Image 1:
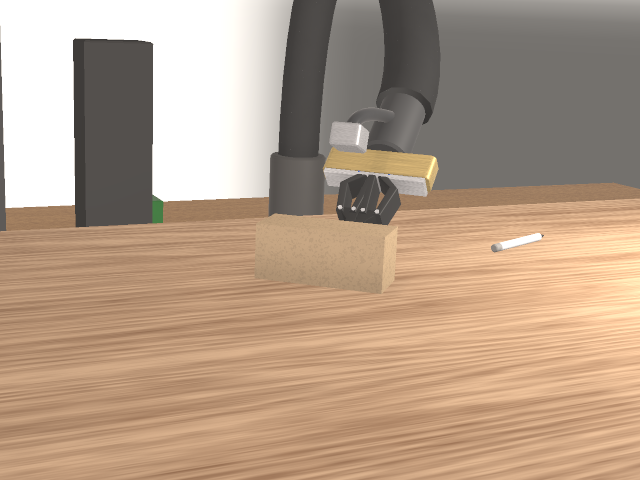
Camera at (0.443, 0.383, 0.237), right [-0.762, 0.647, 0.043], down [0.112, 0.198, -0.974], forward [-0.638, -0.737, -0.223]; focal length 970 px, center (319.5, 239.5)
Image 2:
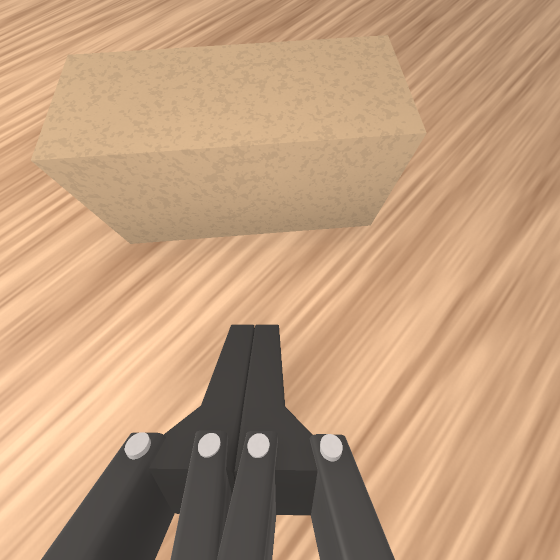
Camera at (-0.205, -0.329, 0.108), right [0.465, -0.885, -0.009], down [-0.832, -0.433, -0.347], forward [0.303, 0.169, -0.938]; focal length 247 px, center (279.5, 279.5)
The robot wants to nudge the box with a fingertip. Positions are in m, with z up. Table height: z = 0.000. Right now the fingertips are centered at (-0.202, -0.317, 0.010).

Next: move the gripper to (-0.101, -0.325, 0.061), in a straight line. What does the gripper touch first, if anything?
The box

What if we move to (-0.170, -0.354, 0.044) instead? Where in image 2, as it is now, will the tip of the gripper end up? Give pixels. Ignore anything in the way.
(422, 295)

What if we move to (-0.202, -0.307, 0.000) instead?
(238, 338)

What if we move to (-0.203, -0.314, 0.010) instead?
(249, 346)
